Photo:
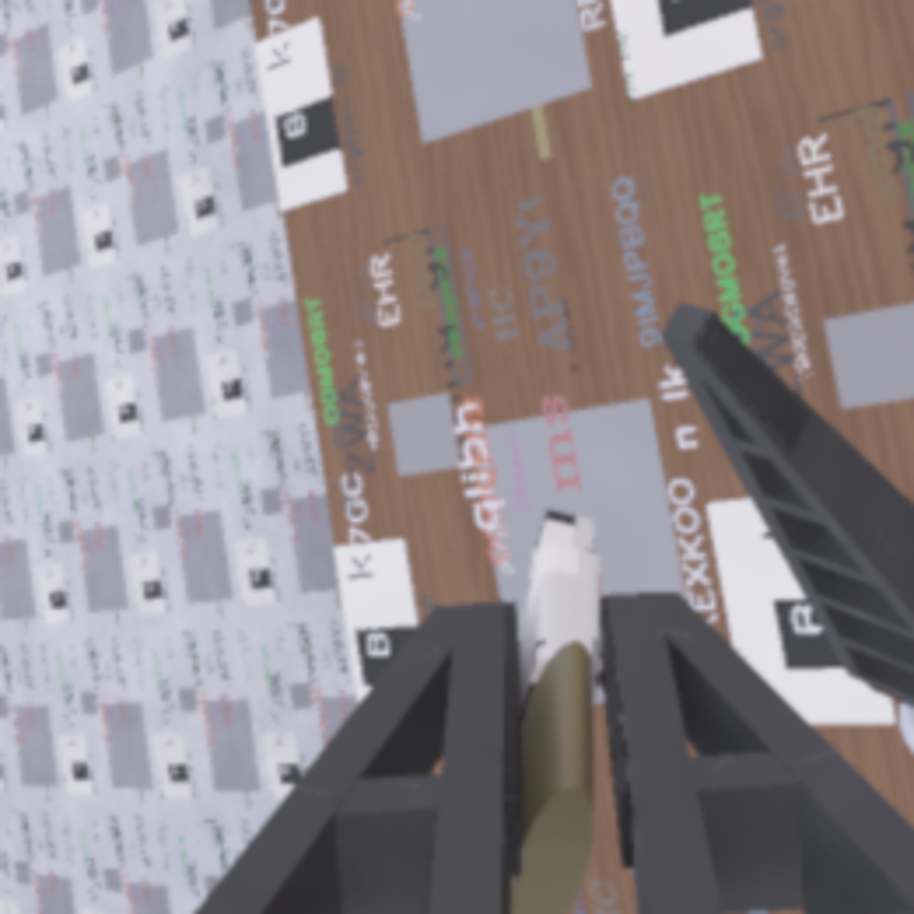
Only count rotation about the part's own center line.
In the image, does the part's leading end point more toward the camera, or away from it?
away

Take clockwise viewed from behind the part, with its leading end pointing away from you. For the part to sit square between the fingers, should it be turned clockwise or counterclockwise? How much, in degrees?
counterclockwise, 17.4 degrees

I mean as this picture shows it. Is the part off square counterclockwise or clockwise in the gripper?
clockwise

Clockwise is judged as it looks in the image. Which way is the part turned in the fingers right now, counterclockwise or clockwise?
clockwise
